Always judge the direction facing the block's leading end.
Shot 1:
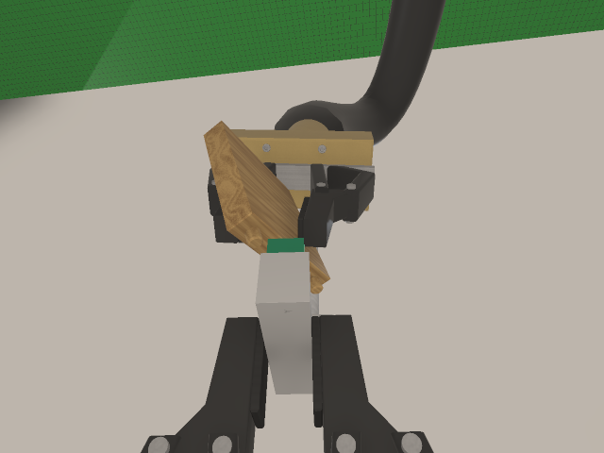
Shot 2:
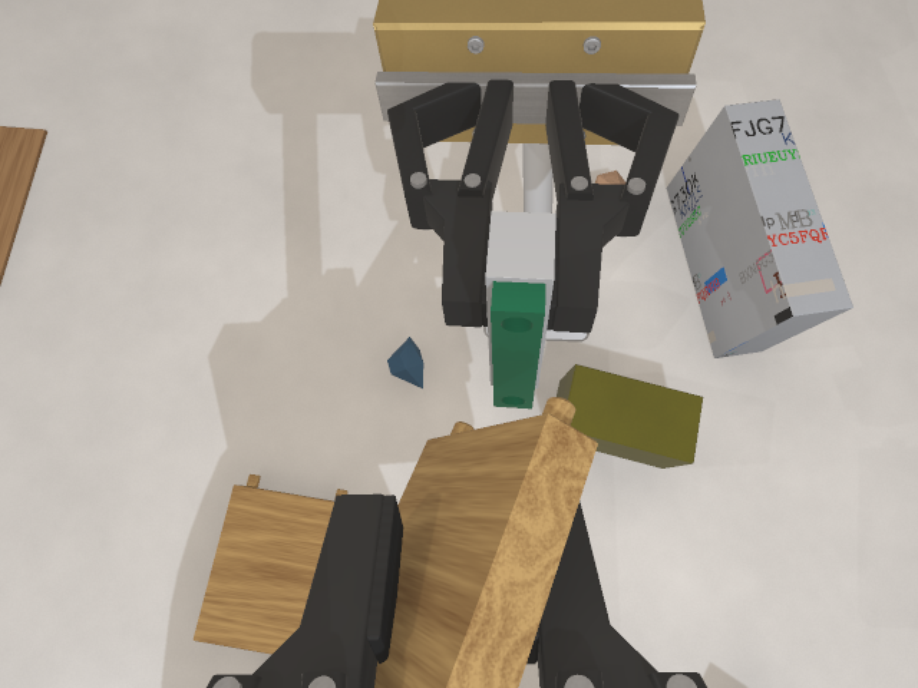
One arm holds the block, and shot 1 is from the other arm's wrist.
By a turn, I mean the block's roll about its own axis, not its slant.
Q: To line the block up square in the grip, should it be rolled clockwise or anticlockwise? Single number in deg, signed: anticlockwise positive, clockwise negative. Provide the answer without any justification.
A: -30.6
